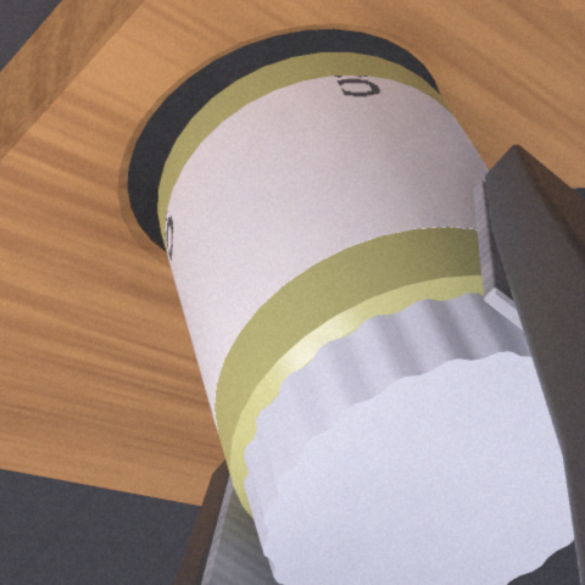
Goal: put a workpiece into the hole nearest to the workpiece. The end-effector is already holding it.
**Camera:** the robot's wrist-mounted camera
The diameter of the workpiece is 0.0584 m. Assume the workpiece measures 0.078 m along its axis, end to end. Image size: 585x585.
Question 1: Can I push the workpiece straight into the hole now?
No. Swing the workpiece's tail end 11° away from the camera, pivoting on its leading end. Move the workpiece 2 mm left. Then push it straight in.
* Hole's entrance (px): (293, 166)
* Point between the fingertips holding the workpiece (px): (396, 352)
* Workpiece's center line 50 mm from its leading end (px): (394, 366)
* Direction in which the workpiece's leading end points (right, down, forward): [-0.32, -0.64, 0.70]
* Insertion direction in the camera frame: [-0.35, -0.75, 0.56]
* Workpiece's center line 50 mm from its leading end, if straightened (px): (406, 398)
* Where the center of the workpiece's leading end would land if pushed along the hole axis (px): (302, 161)
